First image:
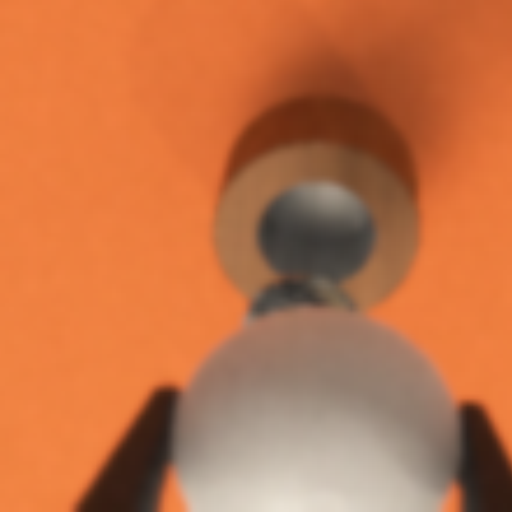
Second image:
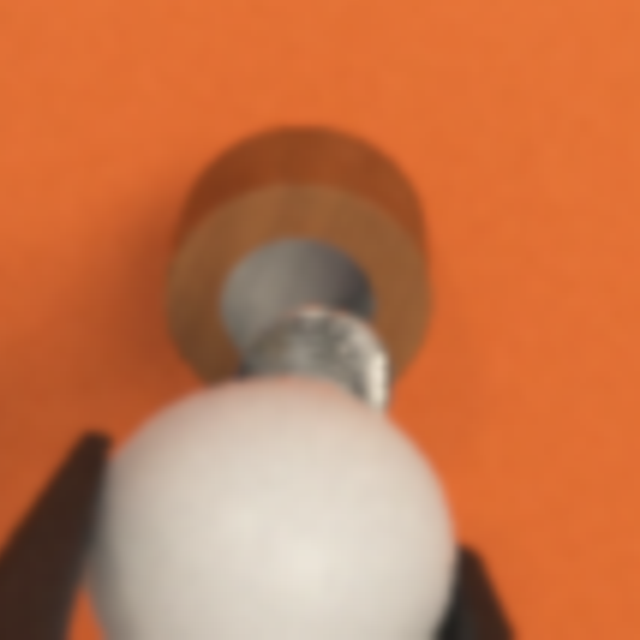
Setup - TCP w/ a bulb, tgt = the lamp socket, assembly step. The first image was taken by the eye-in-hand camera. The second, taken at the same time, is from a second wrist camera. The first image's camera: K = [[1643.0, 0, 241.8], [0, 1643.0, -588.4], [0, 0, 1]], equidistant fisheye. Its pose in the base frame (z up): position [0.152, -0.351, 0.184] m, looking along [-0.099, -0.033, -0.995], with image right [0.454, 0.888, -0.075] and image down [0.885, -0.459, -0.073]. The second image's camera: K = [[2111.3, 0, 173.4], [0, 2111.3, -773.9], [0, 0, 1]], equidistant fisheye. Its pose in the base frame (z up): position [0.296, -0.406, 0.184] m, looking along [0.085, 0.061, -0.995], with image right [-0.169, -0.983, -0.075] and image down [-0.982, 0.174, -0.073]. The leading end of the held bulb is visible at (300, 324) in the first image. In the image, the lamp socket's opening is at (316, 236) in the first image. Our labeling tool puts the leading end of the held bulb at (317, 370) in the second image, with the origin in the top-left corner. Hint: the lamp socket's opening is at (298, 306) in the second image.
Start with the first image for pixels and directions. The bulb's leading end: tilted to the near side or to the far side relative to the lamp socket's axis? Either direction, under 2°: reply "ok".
Far side
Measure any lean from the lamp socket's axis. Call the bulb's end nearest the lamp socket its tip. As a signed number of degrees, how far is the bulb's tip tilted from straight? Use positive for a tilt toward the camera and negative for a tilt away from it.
-5°
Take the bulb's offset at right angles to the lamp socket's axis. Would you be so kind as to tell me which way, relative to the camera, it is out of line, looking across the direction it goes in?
Away from the camera
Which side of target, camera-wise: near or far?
Far.
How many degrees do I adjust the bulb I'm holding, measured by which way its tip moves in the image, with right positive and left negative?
5°
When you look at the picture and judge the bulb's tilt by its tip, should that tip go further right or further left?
The tip should go further right.
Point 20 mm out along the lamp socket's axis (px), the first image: (309, 317)
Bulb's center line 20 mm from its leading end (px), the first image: (311, 410)
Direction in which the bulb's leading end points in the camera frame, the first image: [-0.02, 0.15, 0.99]
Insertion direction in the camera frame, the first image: [0.07, 0.07, 0.99]
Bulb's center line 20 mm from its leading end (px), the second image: (281, 503)
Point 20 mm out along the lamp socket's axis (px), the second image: (293, 412)
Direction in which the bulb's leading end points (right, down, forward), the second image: [0.18, 0.03, 0.98]
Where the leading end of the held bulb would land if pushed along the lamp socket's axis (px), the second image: (319, 284)
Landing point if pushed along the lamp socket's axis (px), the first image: (306, 256)
